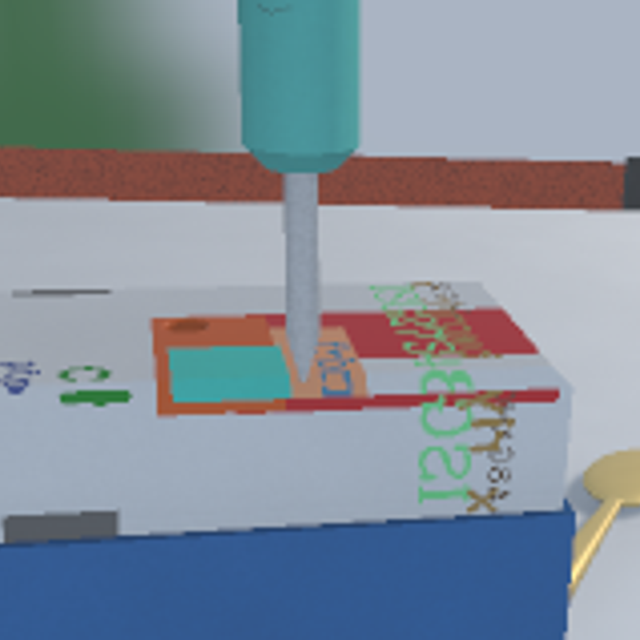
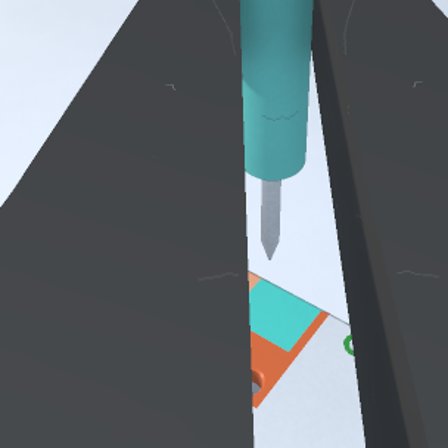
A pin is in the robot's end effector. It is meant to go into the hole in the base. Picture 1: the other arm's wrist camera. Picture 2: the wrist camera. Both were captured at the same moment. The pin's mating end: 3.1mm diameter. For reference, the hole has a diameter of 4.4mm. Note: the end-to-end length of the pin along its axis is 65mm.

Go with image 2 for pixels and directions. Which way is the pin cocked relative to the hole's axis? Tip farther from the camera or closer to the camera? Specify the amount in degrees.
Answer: 1° farther

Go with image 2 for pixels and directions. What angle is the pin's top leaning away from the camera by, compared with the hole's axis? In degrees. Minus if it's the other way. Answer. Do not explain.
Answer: -1

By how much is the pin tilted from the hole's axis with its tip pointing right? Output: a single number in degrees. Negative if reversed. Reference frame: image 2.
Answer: 1

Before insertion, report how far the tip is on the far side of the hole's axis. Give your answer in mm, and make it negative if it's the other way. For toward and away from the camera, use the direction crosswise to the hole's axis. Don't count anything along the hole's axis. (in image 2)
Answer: 23.2

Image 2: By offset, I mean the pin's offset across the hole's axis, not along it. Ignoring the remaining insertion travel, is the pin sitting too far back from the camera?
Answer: Yes.
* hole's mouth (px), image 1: (186, 325)
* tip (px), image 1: (303, 382)
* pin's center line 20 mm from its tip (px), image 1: (301, 170)
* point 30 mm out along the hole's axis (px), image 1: (174, 33)
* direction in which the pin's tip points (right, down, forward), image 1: [-0.03, 0.92, 0.38]
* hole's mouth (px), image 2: (247, 380)
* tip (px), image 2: (269, 259)
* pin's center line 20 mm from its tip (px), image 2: (271, 168)
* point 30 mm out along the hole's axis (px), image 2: (250, 227)
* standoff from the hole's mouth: 0.6 mm
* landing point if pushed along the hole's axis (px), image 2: (269, 262)
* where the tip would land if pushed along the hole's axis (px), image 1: (303, 389)
